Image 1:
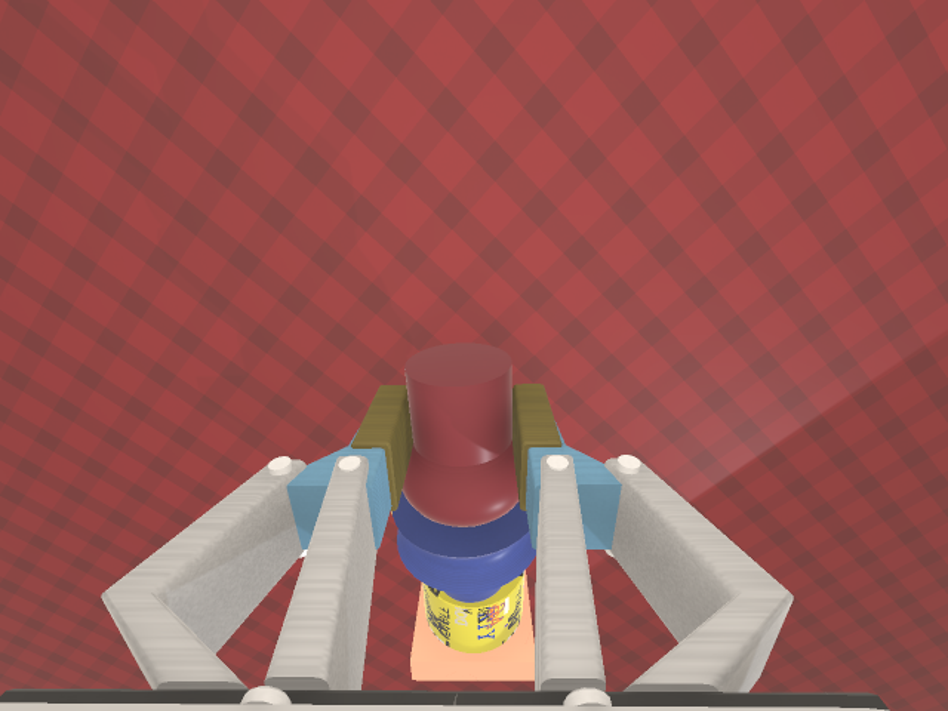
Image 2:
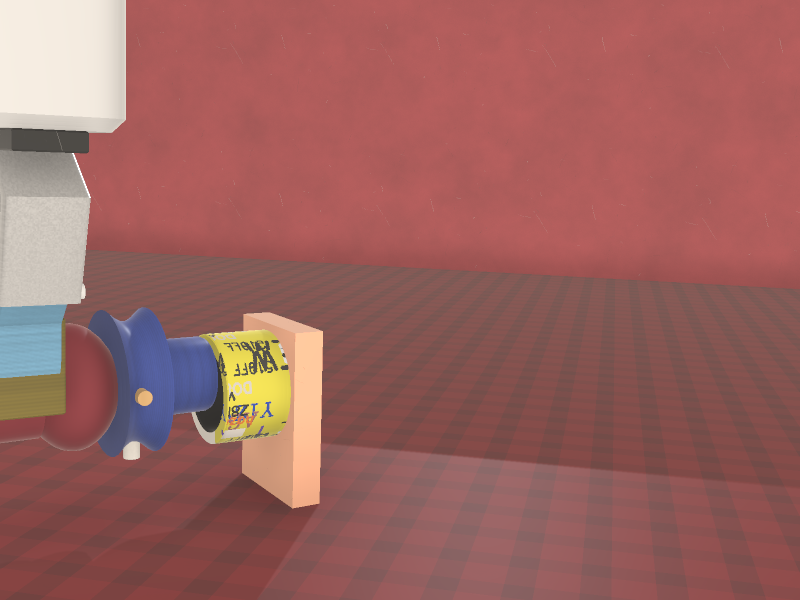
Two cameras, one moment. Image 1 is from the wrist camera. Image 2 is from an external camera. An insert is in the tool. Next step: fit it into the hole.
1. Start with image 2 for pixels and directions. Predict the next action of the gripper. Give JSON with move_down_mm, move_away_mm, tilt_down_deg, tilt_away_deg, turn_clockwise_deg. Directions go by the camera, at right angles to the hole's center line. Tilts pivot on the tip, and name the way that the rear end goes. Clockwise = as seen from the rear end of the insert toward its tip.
{"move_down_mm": 5.8, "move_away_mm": 1.9, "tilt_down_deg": 0, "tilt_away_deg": 2, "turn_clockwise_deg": 0}
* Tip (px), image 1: (471, 570)
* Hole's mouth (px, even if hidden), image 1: (473, 558)
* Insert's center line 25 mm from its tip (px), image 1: (468, 518)
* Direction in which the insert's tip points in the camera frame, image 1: [0.04, 0.92, 0.38]
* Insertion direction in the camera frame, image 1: [0.01, 0.92, 0.39]
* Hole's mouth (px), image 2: (206, 389)
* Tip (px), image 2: (203, 373)
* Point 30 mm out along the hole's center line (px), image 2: (124, 397)
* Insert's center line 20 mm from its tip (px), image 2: (149, 378)
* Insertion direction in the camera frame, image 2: [0.85, -0.05, 0.53]
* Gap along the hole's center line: 1.3 mm
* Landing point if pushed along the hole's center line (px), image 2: (207, 372)
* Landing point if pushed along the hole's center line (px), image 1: (471, 572)
